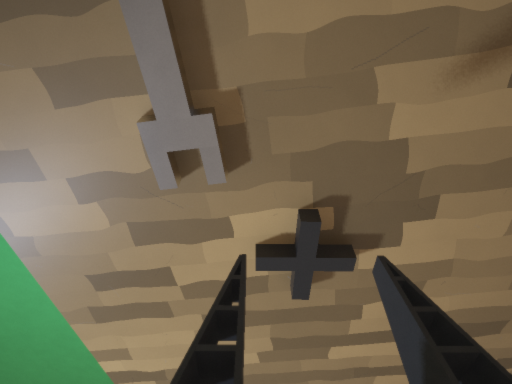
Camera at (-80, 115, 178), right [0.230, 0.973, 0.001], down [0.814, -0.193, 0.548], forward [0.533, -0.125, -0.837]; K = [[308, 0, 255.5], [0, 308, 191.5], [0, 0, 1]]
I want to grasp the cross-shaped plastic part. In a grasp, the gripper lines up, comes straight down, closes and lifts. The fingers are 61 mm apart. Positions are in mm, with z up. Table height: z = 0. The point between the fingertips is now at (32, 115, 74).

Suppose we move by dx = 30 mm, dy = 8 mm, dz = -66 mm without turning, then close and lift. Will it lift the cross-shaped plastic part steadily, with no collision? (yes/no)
yes

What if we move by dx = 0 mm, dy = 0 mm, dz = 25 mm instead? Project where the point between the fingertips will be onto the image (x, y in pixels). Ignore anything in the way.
(319, 309)
